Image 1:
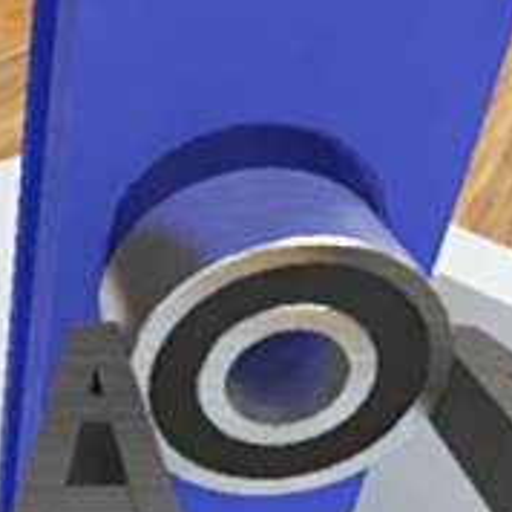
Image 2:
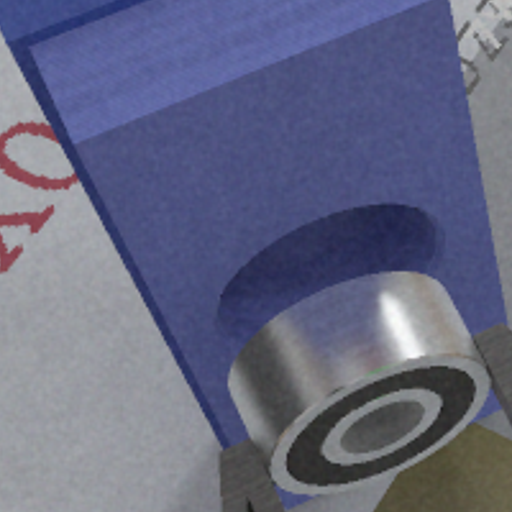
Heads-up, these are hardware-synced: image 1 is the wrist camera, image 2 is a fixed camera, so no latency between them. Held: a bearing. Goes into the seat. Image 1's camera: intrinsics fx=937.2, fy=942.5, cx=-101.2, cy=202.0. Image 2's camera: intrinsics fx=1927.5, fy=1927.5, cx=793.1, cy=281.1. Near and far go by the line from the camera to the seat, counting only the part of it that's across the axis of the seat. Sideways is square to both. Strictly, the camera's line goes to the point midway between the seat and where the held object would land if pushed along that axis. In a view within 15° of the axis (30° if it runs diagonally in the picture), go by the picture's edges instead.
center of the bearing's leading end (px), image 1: (243, 296)
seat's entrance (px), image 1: (241, 250)
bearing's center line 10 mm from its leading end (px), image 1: (273, 353)
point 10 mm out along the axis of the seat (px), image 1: (269, 299)
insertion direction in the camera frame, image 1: [0.01, -0.48, 0.87]
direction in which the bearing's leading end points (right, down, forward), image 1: [0.01, -0.49, 0.87]
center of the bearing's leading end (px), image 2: (341, 344)
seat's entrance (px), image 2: (332, 282)
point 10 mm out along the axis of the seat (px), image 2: (361, 339)
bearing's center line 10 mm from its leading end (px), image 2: (370, 403)
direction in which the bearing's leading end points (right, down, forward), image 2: [-0.49, -0.78, 0.39]
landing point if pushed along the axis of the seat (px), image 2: (314, 291)
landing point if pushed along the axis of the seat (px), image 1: (219, 252)
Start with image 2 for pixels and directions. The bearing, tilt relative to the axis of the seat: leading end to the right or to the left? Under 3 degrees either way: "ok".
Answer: ok
